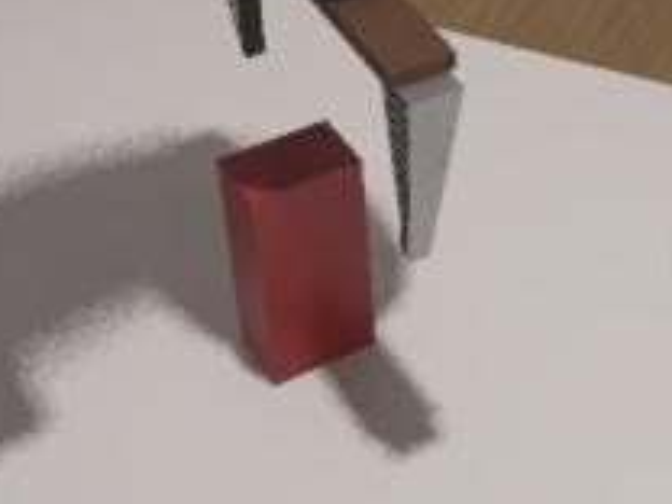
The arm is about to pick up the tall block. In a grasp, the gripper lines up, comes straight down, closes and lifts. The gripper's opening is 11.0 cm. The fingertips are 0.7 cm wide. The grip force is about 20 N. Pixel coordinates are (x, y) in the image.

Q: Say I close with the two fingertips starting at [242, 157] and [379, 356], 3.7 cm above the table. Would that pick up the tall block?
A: Yes.
